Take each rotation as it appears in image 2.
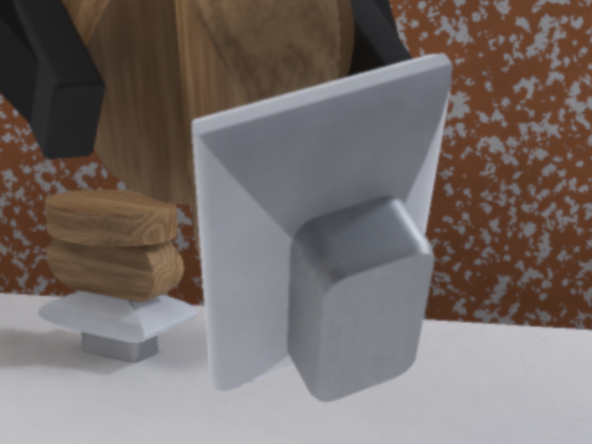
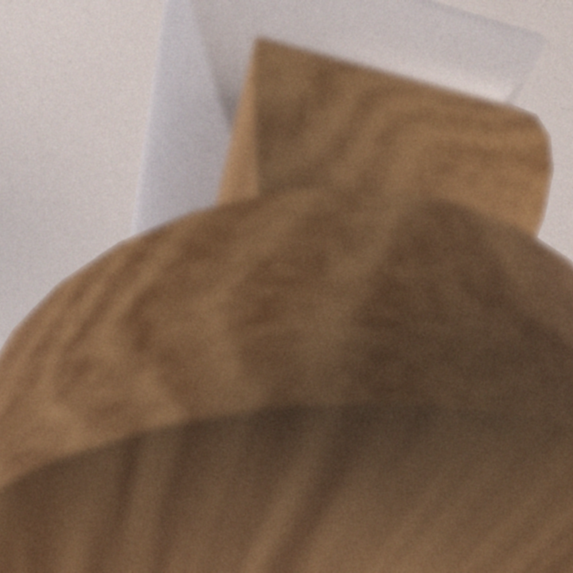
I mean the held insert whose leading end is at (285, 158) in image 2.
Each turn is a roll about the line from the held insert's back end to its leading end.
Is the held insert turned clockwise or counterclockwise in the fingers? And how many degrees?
15° clockwise
